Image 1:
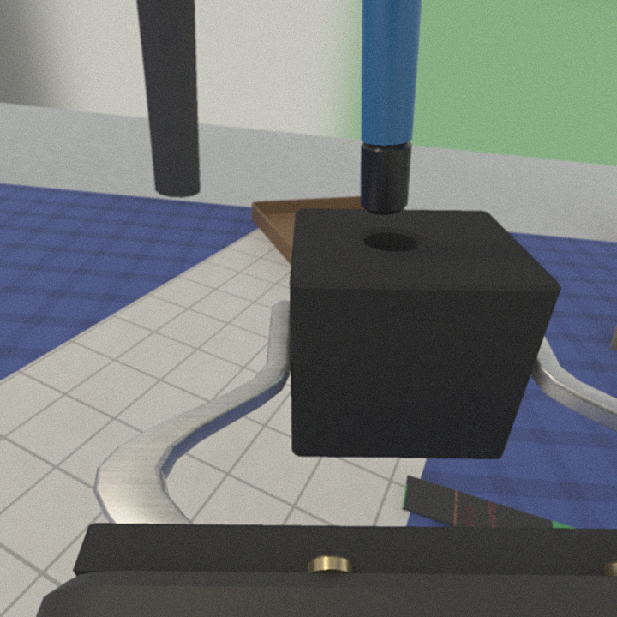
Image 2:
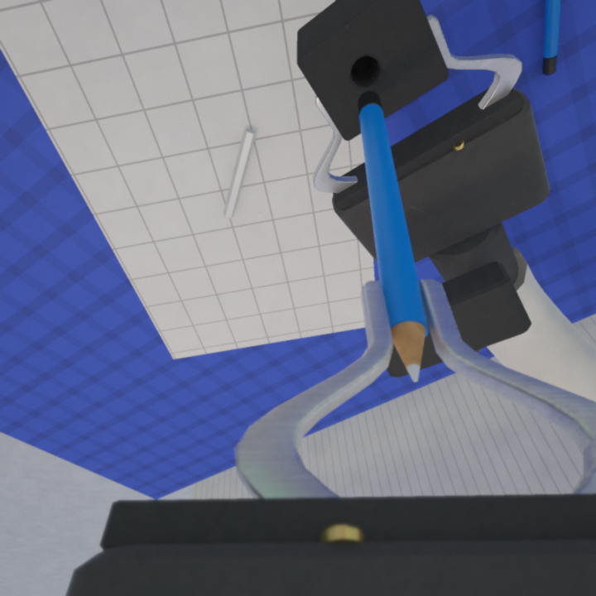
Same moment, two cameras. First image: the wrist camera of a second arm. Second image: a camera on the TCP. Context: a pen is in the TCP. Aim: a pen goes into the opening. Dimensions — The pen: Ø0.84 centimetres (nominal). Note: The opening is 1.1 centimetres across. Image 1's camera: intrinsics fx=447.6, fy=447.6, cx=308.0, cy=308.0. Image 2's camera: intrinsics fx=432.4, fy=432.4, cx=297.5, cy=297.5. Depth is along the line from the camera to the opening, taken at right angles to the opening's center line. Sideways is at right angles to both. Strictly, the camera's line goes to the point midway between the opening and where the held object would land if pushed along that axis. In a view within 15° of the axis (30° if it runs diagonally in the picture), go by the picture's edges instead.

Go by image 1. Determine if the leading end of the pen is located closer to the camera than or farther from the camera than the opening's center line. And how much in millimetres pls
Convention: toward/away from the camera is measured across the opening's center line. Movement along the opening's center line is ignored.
7.1 mm closer

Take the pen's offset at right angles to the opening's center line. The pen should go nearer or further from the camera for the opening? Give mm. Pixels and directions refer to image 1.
Further, 7.1 mm.

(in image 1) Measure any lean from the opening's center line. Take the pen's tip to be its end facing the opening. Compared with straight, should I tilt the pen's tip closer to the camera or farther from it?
Closer to the camera.

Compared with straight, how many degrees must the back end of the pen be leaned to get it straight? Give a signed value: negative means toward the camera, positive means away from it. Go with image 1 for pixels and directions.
+2.8°

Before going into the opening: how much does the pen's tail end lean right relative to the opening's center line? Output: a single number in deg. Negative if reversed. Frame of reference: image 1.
-3.4

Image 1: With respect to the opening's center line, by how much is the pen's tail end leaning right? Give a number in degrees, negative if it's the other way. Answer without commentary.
-3.4

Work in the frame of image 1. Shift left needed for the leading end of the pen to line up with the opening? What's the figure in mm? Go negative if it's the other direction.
-2.1

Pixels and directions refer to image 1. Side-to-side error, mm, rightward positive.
-2.1 mm
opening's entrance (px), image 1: (391, 238)
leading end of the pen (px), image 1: (383, 208)
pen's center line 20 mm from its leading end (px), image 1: (388, 85)
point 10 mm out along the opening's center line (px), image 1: (397, 189)
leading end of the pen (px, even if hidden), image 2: (368, 101)
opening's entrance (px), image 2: (365, 72)
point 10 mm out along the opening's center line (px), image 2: (368, 81)
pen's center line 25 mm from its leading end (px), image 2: (374, 133)
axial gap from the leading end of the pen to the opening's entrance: 8.6 mm
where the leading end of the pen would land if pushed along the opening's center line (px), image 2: (366, 93)
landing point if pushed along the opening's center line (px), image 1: (379, 251)
